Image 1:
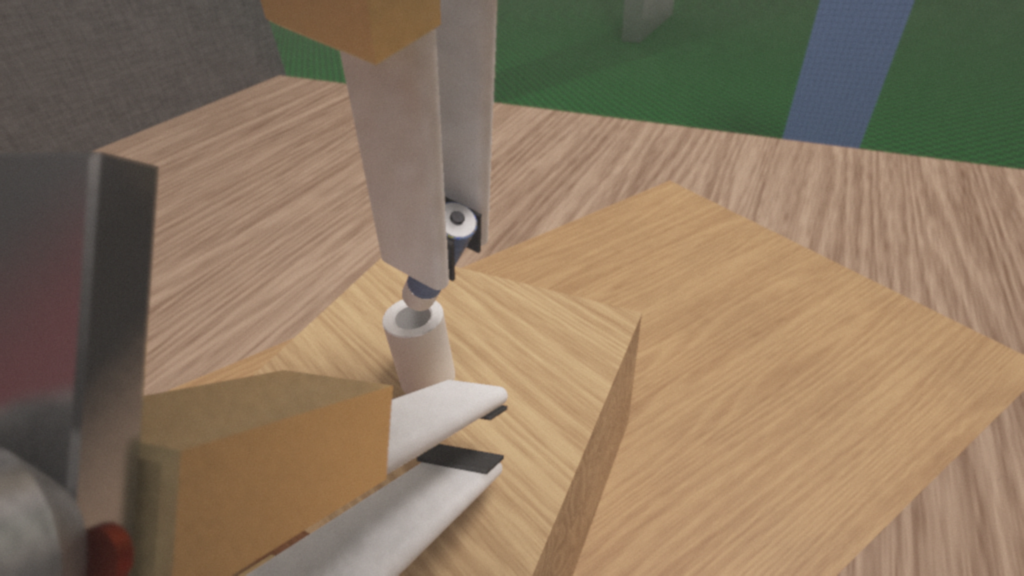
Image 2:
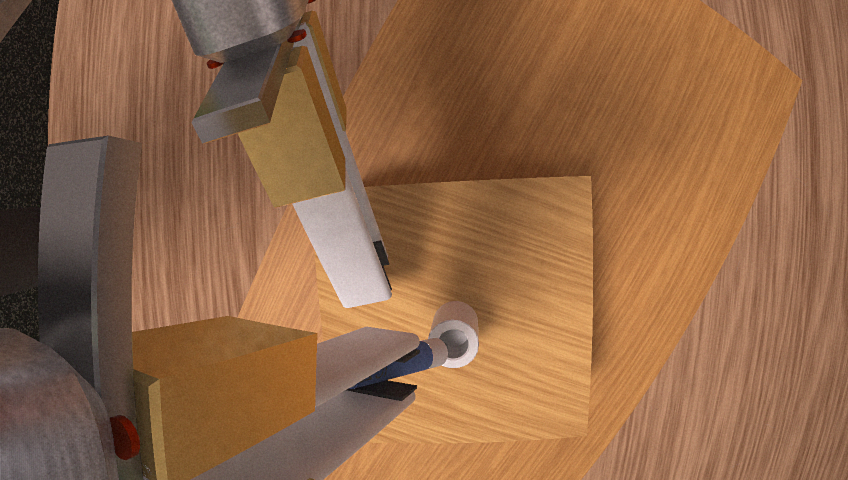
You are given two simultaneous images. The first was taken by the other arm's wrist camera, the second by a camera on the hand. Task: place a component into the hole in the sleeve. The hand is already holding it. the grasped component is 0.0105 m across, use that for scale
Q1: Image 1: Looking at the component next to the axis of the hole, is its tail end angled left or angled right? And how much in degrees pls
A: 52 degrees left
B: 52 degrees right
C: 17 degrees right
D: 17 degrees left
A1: C

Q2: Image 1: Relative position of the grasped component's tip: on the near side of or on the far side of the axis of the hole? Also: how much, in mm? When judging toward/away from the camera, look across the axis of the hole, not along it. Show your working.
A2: Image 1: tip at (418, 295), hole at (412, 315)
Image 2: tip at (436, 351), hole at (453, 344)
Let g be the gap along the axis, d the offset away from image 1's camera, and s the offset to the right in image 1
s ≈ 3.3 mm
In image 1 it looks 5.5 mm out along the axis: 0.76 g + 0.65 d - 0.01 s = 5.5
In image 2 it looks -5.6 mm across the axis (right is positive): 0.78 d - 0.63 s = -5.6
Solving: g = 11.1 mm, d = -4.5 mm
Answer: 4.5 mm to the near side

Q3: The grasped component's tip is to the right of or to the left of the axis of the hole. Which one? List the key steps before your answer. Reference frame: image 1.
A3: Tip at (418, 295), hole at (412, 315)
Gap along the axis ≈ 11.1 mm
Pushed straight in, it lands at (424, 322)
Its miss has a component of 10.2 px right
Scale that way ≈ 3.13 px/mm
Offset = 10.2 / 3.13 = 3.3 mm
Answer: Right

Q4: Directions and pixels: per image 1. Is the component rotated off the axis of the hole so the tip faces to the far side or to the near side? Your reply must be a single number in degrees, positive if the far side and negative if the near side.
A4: 30
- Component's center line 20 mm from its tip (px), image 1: (433, 265)
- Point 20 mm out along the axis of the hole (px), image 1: (400, 266)
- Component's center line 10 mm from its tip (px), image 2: (419, 356)
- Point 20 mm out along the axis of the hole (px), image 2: (450, 363)
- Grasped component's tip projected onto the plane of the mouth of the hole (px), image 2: (438, 342)

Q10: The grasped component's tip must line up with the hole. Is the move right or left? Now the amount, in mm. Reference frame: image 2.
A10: 5.6 mm right

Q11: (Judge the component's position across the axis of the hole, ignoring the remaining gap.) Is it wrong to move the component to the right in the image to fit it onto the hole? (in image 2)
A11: No
